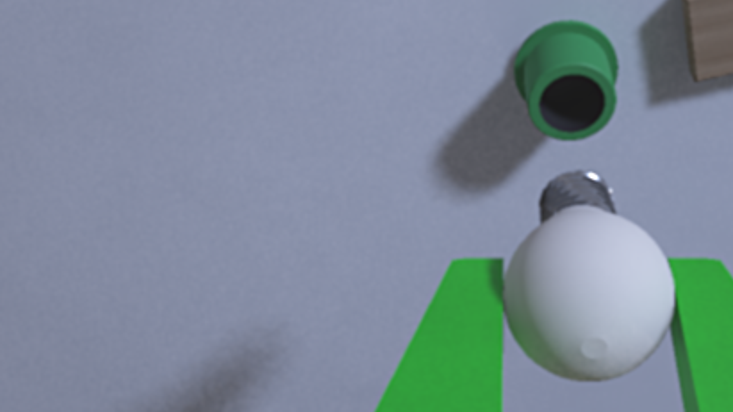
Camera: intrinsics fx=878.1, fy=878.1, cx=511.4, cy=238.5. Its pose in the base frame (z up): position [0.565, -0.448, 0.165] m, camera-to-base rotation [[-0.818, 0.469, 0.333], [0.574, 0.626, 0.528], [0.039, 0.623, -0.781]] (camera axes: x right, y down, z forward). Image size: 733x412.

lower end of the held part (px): (575, 202)
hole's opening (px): (572, 103)
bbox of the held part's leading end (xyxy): [539, 169, 612, 233]
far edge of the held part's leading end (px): (581, 233)
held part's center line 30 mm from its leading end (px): (590, 313)
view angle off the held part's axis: 29 degrees
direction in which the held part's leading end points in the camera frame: [0.00, -0.51, 0.86]
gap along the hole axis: 39 mm
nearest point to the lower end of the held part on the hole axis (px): (594, 224)
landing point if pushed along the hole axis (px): (556, 83)
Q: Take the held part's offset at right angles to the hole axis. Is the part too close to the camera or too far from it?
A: Too close
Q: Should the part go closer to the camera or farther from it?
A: Farther
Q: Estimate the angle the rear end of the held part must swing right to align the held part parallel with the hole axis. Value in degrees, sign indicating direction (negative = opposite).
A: 1
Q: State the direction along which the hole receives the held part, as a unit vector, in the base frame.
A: [0.00, 0.00, -1.00]
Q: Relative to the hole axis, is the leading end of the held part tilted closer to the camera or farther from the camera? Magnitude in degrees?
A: farther, 8 degrees
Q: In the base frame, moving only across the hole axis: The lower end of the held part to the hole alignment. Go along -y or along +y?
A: +y
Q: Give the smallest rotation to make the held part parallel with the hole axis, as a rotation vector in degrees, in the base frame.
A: [-8, 3, 0]
